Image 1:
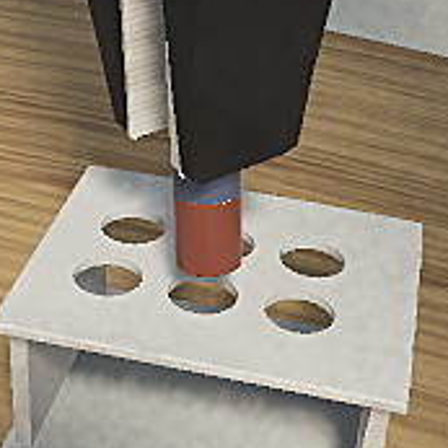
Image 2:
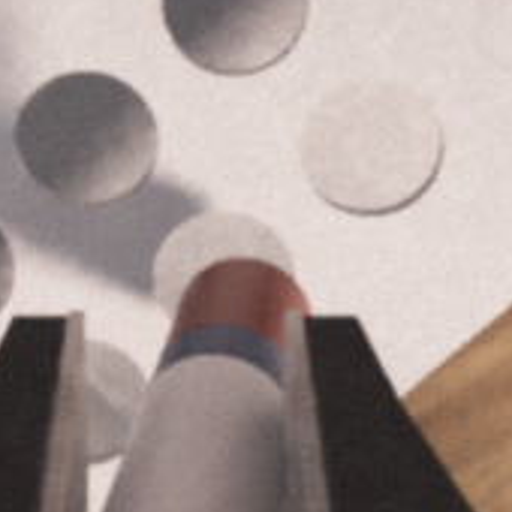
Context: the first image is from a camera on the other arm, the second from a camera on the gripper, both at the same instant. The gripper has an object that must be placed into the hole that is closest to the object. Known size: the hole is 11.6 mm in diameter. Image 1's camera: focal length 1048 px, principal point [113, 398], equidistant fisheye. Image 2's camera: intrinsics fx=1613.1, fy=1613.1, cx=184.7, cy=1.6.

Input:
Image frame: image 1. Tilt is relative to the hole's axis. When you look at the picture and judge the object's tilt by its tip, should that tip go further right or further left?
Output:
The tip should go further left.

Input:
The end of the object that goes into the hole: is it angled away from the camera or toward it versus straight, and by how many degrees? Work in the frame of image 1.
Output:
Toward the camera, 6°

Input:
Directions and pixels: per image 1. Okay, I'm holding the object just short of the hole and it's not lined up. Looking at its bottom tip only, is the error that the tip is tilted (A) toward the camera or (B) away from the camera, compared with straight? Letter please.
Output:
A

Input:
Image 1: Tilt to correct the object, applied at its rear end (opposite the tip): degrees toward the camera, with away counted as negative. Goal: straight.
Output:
6°

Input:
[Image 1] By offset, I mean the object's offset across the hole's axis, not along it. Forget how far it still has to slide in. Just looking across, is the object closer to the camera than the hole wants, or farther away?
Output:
closer

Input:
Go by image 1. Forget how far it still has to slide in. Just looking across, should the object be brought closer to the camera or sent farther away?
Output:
farther away
